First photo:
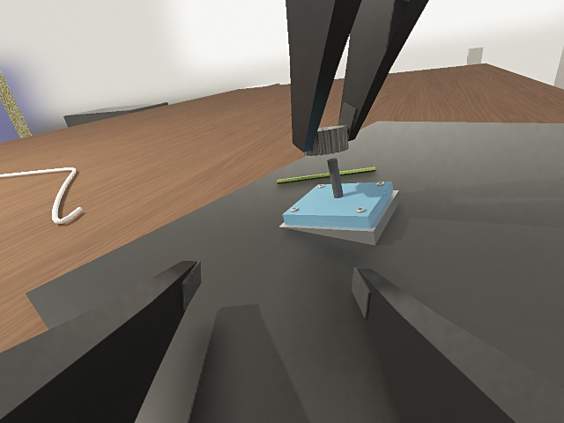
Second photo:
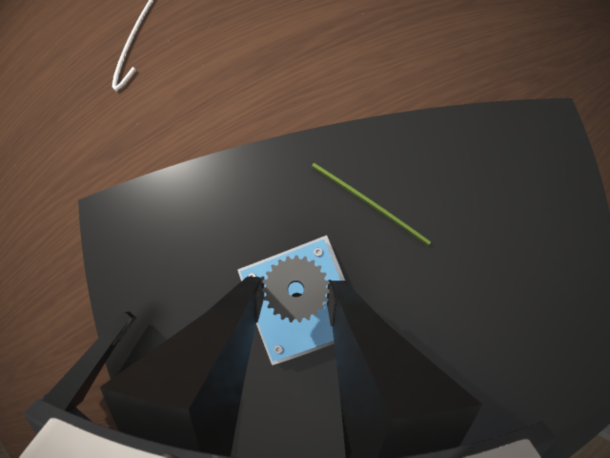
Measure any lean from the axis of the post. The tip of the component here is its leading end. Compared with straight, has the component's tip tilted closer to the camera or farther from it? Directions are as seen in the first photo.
Closer to the camera.
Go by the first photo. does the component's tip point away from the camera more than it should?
no
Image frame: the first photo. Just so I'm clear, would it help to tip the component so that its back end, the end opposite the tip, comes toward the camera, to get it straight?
Yes
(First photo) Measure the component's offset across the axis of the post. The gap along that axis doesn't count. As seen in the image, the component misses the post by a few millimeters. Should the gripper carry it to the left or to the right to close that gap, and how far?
To the right, 2.6 mm
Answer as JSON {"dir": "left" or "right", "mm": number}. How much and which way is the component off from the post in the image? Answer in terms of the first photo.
{"dir": "left", "mm": 2.6}
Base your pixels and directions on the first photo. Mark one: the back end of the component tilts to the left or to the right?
right
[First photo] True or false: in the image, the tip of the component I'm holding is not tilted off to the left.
False
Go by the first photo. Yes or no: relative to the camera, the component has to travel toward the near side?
Yes
